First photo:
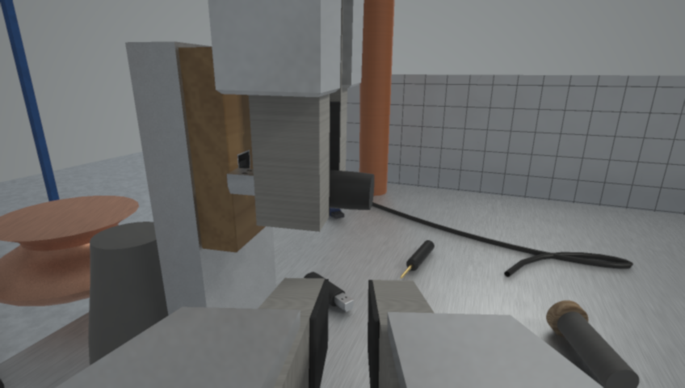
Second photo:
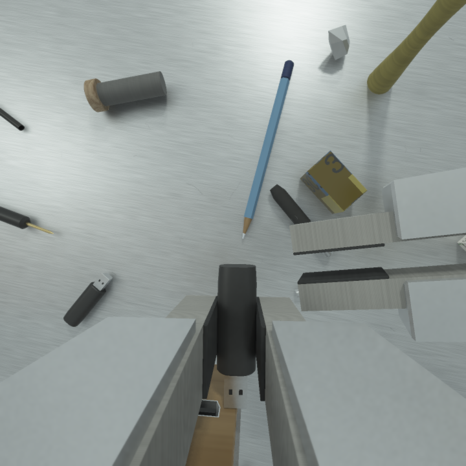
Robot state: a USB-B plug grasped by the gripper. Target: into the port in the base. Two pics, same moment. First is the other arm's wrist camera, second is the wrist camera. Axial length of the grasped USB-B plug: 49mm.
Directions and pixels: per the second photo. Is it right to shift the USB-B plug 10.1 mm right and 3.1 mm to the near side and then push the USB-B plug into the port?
Not yet. That move goes the wrong way. Swing the USB-B plug's rear end 2° right, pivoting on its tip. Shift the USB-B plug 10.1 mm left and 3.1 mm to the near side. Then slide it straight in.
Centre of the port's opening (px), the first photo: (244, 163)
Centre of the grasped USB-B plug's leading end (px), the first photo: (232, 180)
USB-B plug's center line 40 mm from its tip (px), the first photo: (345, 189)
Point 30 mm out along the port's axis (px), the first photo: (322, 168)
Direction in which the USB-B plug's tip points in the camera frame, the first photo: [-0.98, -0.08, 0.18]
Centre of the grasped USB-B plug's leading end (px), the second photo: (235, 402)
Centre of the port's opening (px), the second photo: (206, 407)
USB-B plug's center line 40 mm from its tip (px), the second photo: (237, 289)
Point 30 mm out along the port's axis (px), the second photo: (210, 321)
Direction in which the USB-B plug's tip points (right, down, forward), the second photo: [-0.01, 1.00, 0.00]
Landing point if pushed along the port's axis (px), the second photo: (235, 403)
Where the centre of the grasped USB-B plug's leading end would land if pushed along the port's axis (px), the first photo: (231, 180)
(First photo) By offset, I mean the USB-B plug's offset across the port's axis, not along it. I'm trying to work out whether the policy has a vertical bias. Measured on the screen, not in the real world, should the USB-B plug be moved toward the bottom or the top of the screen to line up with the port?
Top
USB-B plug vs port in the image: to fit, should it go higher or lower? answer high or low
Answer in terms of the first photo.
high
